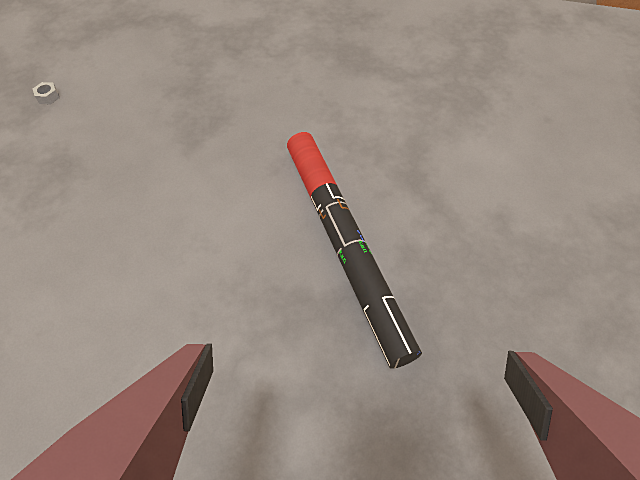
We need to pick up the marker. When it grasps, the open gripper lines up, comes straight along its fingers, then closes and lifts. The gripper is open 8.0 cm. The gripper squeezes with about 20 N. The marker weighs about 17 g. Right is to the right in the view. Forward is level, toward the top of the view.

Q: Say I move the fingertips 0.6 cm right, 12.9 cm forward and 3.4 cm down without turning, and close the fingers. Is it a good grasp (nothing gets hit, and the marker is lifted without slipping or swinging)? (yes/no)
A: no

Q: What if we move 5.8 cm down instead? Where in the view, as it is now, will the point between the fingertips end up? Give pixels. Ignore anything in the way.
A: (348, 412)

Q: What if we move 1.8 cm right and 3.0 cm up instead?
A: (448, 316)
